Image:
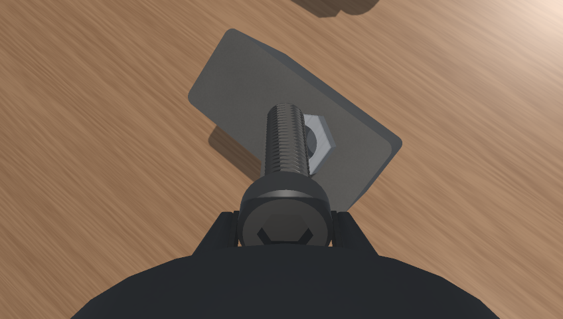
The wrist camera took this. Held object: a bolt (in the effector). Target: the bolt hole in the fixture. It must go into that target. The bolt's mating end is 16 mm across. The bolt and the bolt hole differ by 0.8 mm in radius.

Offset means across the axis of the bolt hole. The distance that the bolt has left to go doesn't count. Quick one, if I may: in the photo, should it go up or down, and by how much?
Down, 10 mm

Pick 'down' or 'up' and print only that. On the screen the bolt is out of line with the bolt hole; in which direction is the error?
up

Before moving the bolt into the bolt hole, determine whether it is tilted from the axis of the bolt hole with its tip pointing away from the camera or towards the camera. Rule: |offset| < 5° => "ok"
Away

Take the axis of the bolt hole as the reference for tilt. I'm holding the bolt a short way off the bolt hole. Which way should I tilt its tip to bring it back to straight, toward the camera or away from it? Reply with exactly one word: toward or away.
toward

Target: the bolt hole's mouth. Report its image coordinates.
(297, 143)

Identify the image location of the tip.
(285, 120)

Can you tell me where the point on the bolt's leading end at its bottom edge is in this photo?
(285, 136)

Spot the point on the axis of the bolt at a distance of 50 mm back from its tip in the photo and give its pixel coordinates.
(285, 182)

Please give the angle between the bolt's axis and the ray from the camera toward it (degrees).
23°

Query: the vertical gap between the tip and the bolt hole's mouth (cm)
1.5 cm

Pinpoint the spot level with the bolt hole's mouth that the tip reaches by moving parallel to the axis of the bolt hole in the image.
(296, 120)

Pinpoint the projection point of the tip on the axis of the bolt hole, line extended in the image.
(287, 144)
